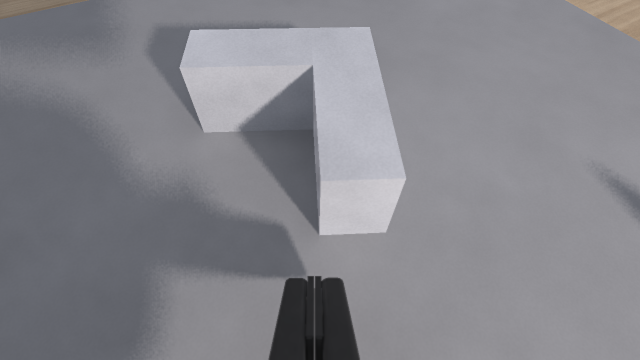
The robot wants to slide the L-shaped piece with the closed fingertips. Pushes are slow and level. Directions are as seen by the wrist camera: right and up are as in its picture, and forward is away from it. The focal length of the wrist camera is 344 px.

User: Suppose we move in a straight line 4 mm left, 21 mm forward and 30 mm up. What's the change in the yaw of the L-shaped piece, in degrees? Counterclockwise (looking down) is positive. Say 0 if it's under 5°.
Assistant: 0

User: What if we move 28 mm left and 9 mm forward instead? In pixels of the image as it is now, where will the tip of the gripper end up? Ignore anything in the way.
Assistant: [226, 281]

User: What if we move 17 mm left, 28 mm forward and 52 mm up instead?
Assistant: [269, 127]

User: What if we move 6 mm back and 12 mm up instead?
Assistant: [314, 257]
